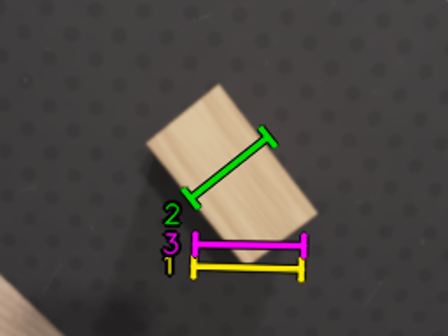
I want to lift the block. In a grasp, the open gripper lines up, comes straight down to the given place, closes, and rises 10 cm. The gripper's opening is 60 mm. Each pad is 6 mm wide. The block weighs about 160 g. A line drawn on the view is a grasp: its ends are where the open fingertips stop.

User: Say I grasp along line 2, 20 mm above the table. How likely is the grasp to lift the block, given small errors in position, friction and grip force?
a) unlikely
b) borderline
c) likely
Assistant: c
